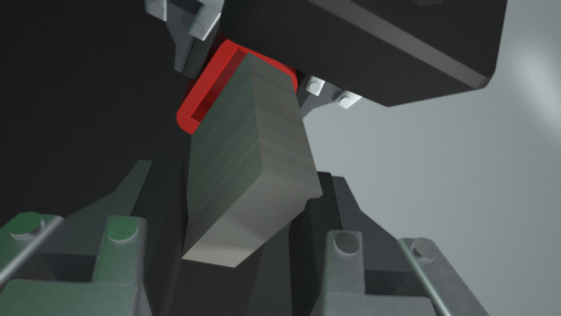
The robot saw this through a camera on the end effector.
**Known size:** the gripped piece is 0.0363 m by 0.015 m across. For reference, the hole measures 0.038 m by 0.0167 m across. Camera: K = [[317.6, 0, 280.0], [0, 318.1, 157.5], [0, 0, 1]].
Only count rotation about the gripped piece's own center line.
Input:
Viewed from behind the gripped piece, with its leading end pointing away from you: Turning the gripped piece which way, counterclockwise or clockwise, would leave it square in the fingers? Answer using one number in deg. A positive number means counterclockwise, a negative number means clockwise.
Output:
+28
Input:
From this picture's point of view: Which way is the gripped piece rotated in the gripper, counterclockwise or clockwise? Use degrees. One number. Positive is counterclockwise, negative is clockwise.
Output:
-28
